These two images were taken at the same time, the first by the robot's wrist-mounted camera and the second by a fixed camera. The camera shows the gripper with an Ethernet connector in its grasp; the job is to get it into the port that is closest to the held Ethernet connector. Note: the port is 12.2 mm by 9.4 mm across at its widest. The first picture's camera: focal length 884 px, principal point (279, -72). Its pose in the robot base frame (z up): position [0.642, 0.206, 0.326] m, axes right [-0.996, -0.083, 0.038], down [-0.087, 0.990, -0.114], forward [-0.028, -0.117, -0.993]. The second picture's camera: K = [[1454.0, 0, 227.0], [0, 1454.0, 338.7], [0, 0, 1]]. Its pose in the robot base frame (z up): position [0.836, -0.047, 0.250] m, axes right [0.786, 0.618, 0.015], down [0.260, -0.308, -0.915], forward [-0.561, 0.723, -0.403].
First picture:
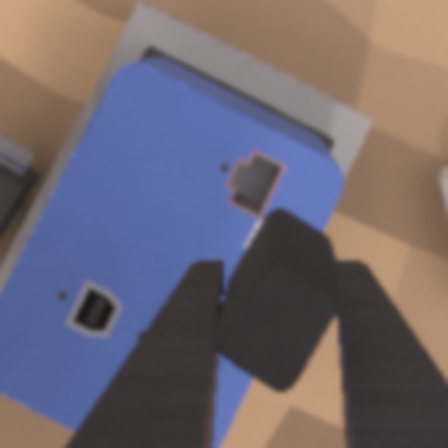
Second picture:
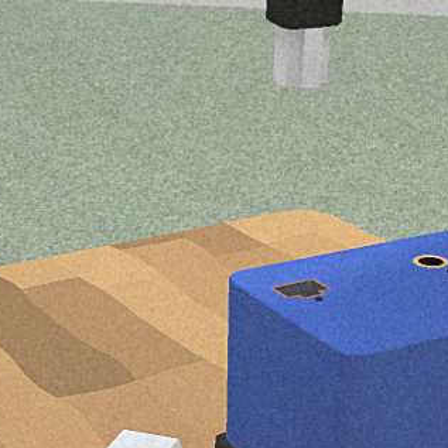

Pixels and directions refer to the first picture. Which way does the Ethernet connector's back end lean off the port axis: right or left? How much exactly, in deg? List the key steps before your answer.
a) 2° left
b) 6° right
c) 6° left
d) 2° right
Tip at (280, 246)
30 mm back along its center line: (280, 292)
If it were straight, that would be at (288, 297)
The difference has a component of 8.0 px left
At about 6.97 px/mm, that's 8.0 / 6.97 = 1.1 mm
Its back end leans asin(1.1 / 30) = 2° that way, so its tip points right
Answer: a
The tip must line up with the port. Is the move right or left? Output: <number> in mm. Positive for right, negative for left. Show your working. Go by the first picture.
Tip at (280, 246), port at (257, 184)
Gap along the axis ≈ 53.4 mm
Pushed straight in, it lands at (271, 191)
Its miss has a component of 14.1 px right
Scale that way ≈ 4.22 px/mm
Offset = 14.1 / 4.22 = 3.3 mm
Answer: -3.3
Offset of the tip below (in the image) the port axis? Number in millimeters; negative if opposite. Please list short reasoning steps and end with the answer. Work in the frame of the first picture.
Tip at (280, 246), port at (257, 184)
Gap along the axis ≈ 53.4 mm
Pushed straight in, it lands at (271, 191)
Its miss has a component of 7.6 px toward the bottom of the picture
Scale that way ≈ 4.33 px/mm
Offset = 7.6 / 4.33 = 1.8 mm
Answer: +1.8
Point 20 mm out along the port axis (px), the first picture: (258, 200)
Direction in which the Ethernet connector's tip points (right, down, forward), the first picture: [0.00, 0.14, 0.99]
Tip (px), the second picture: (300, 82)
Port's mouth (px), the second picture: (300, 288)
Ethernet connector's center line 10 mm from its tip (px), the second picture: (302, 42)
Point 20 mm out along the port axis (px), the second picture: (303, 215)
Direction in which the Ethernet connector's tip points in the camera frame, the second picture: [-0.03, 0.90, 0.44]
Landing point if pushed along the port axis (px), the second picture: (292, 283)
